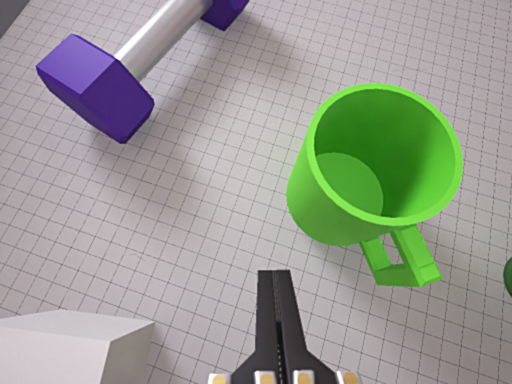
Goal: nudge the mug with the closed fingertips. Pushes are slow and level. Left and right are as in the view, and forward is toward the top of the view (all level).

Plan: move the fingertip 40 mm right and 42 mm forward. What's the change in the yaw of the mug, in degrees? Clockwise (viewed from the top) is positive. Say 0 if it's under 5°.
0
